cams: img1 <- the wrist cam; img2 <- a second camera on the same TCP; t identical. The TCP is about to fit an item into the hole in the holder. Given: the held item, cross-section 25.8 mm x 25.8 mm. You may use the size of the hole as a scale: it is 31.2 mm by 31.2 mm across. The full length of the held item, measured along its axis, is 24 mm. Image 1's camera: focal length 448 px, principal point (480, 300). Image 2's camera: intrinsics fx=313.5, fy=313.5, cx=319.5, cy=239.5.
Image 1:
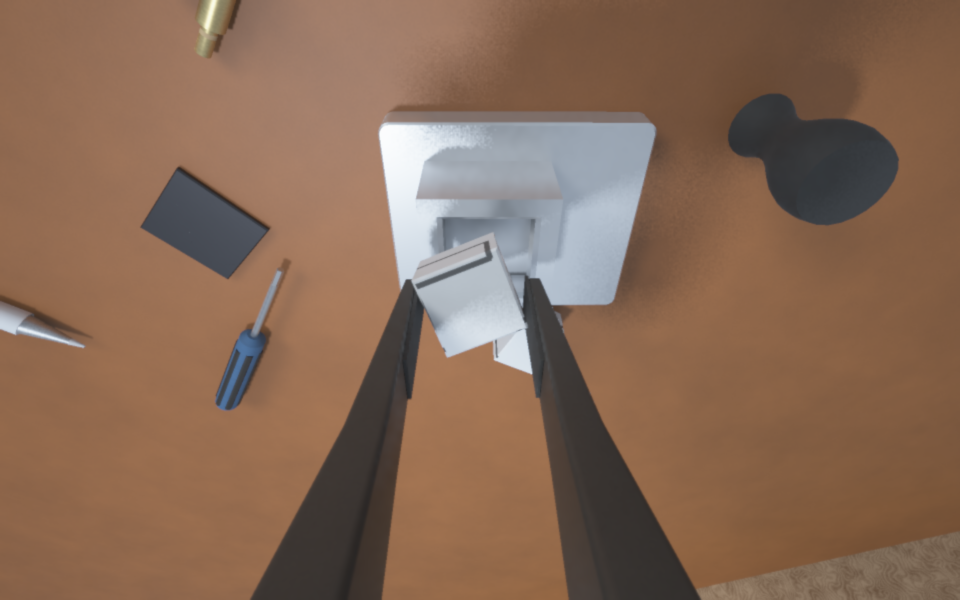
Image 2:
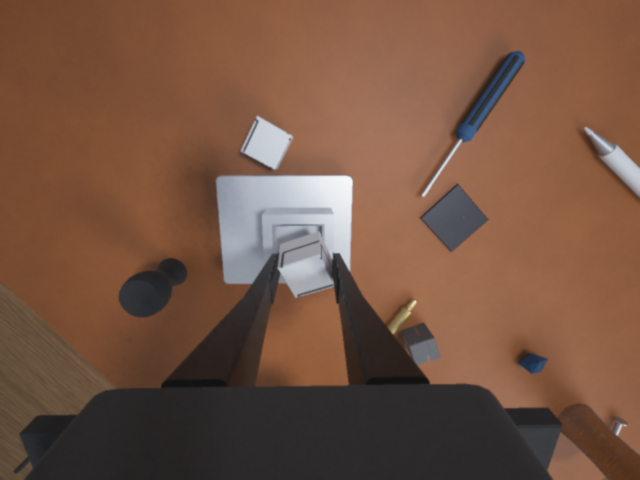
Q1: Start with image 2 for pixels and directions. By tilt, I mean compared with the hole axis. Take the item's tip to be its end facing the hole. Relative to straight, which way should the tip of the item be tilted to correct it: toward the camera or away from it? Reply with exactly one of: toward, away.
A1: away

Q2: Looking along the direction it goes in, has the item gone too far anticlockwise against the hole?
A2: Yes

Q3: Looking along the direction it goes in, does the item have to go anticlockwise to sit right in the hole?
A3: No

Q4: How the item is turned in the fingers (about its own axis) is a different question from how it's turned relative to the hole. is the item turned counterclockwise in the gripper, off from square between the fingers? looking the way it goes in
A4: yes

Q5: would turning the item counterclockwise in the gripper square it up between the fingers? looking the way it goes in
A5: no

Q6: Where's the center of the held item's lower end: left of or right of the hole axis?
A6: right

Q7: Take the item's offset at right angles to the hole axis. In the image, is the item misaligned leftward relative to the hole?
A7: No

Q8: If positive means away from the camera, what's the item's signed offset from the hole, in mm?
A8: -1.5 mm
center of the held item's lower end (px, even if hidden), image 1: (471, 281)
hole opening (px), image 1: (488, 260)
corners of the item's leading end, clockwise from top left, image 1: (422, 261), (492, 234), (517, 300), (451, 325)
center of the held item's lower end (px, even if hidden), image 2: (307, 252)
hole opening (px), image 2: (298, 249)
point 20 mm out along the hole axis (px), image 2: (297, 258)
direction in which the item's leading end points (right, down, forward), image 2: [-0.02, -0.58, 0.82]
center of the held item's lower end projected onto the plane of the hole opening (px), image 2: (307, 247)
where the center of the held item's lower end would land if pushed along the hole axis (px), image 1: (471, 262)
